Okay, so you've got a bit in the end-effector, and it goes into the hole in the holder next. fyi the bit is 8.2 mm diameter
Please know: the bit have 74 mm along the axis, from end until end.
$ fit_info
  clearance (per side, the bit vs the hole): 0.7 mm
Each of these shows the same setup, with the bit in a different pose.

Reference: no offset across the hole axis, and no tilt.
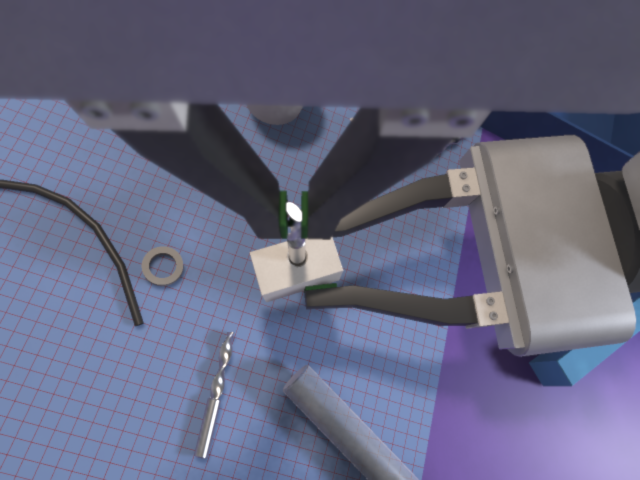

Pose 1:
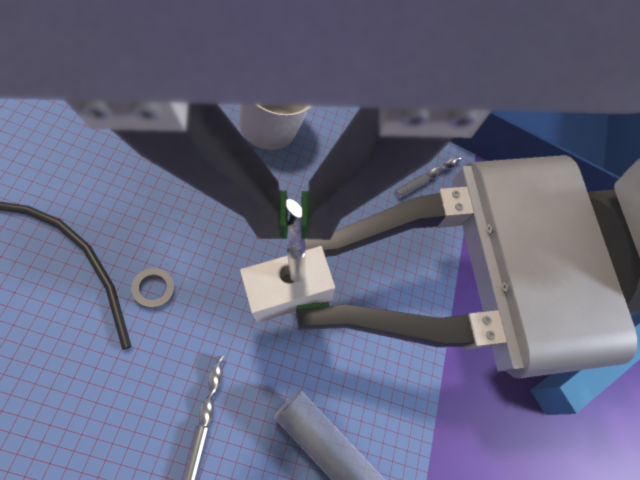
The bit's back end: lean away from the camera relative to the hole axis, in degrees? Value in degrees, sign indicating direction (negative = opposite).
4
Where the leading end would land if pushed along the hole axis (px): (297,274)
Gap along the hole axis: 0.4 mm

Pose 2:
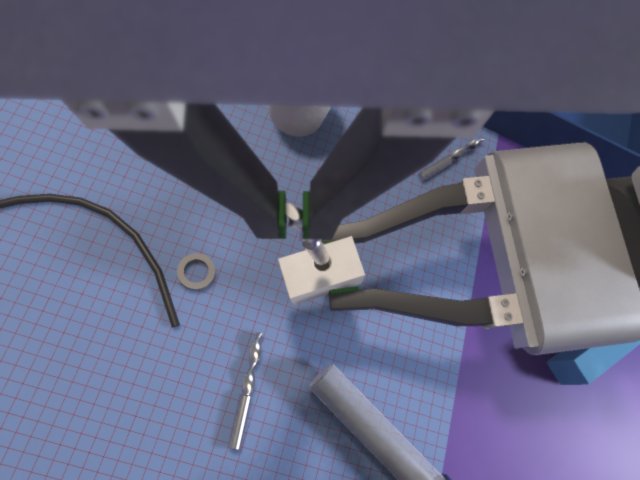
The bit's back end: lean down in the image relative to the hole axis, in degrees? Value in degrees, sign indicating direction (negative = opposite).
-1
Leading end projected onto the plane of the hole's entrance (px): (322,265)
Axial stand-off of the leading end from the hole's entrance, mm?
Hard to tell when looking along the axis: about 9 to 36 mm. A look from the side would settle it.

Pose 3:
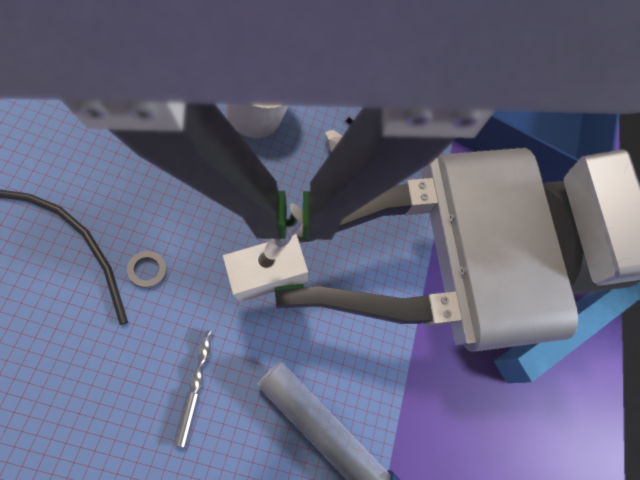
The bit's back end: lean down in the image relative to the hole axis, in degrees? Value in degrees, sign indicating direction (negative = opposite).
3
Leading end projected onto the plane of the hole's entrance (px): (275,263)
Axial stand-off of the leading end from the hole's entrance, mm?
Hard to tell when looking along the axis: about 14 to 41 mm. A look from the side would settle it.

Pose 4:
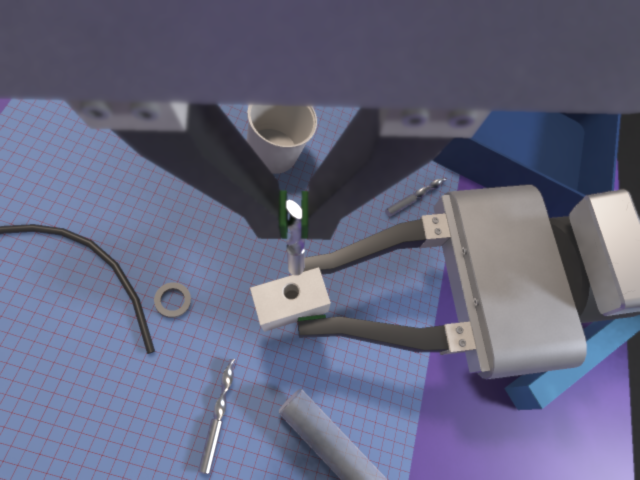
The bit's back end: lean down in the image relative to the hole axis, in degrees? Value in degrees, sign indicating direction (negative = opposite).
-2
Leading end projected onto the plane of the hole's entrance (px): (297,288)
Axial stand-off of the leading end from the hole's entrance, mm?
Hard to tell when looking along the axis: about 32 to 62 mm. A look from the side would settle it.

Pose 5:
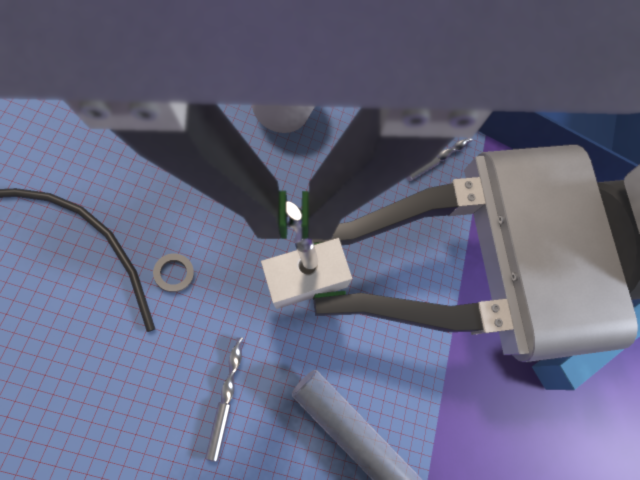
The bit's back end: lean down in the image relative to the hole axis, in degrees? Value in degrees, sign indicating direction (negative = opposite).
-3
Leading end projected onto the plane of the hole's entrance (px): (310,265)
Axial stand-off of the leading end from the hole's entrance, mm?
Hard to tell when looking along the axis: about 0 to 23 mm. A look from the side would settle it.
